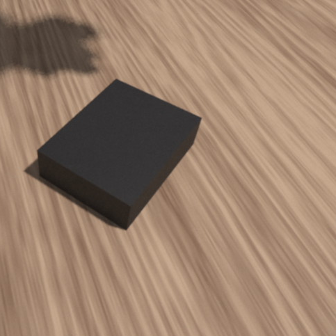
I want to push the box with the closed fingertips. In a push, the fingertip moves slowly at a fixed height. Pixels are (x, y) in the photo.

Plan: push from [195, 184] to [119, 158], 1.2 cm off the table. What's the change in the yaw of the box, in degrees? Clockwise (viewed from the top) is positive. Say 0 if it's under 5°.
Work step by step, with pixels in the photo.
In the photo, it goes mostly left.
The center of mass is at [120, 146].
The push's line passes below the center of mass.
Pushing left, below the center of mass, turns it clockwise.
Answer: 22
